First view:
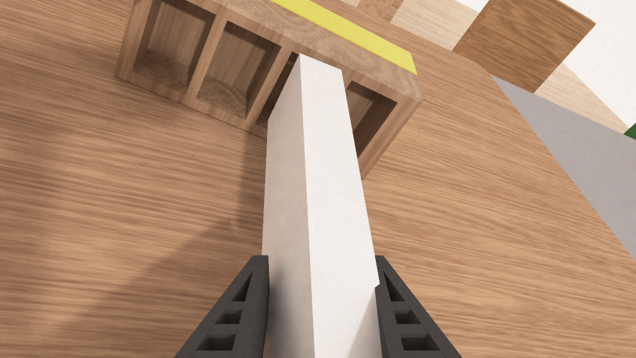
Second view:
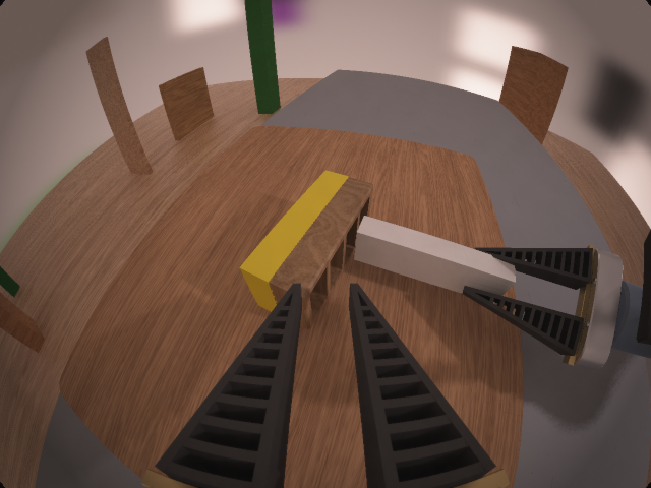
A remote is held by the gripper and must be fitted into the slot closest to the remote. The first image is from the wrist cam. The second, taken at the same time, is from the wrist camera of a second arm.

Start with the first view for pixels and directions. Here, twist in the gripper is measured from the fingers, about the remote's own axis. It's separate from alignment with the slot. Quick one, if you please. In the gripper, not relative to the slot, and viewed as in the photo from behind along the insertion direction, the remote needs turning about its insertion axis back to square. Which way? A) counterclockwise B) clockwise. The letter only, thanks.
A
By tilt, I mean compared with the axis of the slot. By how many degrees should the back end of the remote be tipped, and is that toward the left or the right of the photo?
3.6°, toward the left.
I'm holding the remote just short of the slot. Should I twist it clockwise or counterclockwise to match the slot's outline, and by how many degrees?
Clockwise, 2.3 degrees.
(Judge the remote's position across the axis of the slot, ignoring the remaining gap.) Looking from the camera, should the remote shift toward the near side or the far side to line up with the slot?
Far side
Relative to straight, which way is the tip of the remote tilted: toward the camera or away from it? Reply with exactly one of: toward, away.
toward
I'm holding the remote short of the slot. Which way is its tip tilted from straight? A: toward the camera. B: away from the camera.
A
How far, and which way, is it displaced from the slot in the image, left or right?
2.7 mm right
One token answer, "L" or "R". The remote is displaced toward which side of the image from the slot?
R
